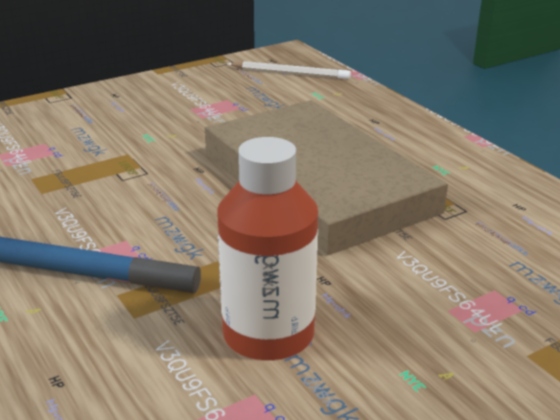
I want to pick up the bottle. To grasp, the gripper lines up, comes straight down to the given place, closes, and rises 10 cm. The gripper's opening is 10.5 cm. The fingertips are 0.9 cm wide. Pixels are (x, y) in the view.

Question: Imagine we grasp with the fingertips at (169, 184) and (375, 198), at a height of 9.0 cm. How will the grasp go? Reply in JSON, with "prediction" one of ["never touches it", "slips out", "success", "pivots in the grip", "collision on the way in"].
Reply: {"prediction": "success"}
